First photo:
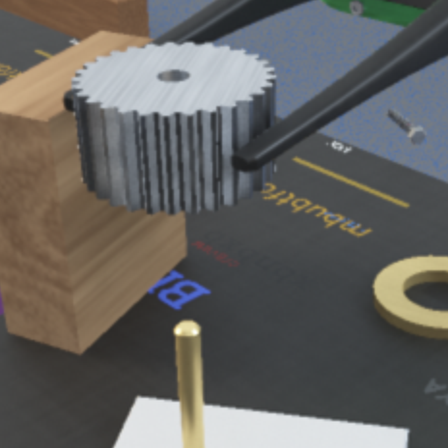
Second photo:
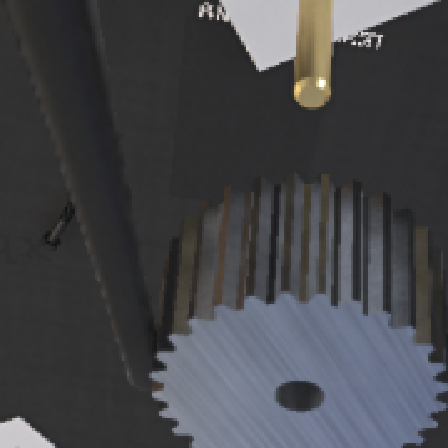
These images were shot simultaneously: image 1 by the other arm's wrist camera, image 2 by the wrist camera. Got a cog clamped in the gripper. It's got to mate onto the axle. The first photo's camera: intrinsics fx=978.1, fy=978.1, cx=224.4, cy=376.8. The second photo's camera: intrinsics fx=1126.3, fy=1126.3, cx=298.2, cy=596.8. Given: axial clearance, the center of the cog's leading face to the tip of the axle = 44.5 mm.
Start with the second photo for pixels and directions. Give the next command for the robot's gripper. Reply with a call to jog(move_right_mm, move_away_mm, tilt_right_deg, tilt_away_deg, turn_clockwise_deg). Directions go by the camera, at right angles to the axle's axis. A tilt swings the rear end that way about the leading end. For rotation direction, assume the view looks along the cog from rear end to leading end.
jog(0.1, 0.0, 0, 0, 0)
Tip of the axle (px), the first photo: (187, 326)
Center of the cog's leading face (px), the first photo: (178, 170)
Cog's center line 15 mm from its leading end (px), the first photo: (175, 109)
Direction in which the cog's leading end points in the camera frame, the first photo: [0.02, 0.80, 0.60]
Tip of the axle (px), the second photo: (312, 96)
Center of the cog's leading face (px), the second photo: (304, 283)
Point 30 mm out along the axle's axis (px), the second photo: (307, 218)
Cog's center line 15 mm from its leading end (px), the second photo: (301, 356)
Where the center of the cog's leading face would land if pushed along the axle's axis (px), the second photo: (311, 96)
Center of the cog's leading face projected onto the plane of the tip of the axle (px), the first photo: (186, 326)
